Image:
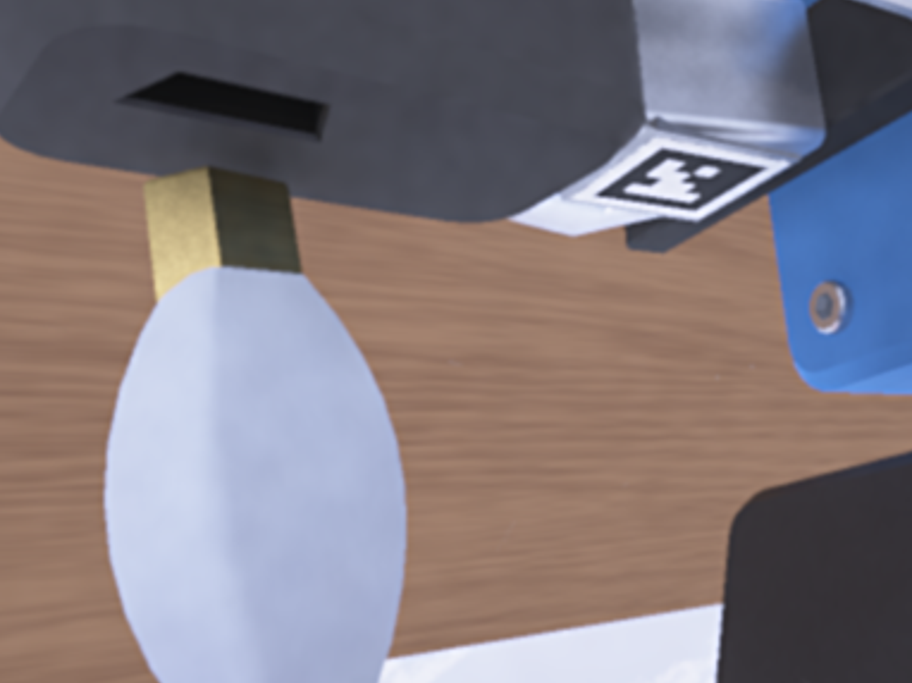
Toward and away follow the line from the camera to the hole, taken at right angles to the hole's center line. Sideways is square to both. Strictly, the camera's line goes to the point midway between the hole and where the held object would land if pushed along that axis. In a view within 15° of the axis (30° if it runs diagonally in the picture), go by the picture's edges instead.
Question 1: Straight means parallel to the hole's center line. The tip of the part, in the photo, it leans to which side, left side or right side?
left

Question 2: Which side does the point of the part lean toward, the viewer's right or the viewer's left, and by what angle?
The viewer's left, 11°

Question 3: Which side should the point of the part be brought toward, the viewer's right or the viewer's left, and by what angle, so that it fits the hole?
The viewer's right, 11°

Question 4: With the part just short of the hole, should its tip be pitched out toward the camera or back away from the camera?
Back away from the camera

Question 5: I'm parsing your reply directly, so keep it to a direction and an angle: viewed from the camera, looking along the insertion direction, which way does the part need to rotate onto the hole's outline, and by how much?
counterclockwise 28°

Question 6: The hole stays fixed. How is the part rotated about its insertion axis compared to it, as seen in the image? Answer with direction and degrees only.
clockwise 28 degrees

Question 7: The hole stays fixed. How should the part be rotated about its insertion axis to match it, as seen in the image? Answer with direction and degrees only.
counterclockwise 28 degrees

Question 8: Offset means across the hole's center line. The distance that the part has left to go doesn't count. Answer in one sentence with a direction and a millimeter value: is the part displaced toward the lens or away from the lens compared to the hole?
It is displaced 5.8 mm away from the lens.

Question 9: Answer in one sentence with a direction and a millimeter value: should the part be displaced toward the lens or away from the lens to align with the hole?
It should be displaced 5.8 mm toward the lens.
